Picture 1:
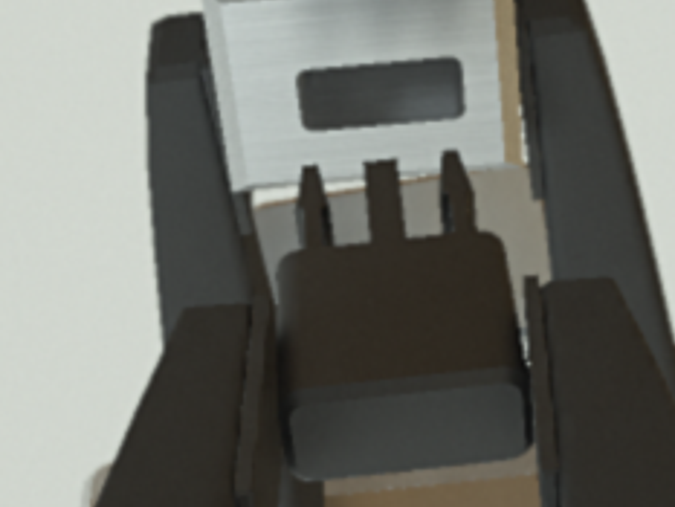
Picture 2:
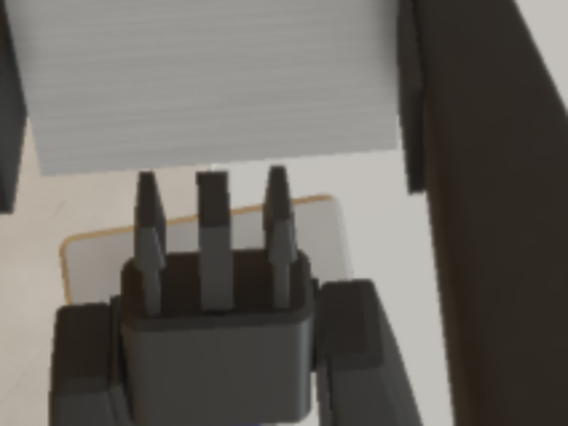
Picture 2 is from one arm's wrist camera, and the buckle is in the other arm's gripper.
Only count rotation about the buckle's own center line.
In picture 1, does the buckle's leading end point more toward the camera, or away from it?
Away

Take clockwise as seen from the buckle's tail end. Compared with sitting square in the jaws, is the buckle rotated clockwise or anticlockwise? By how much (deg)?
0 degrees
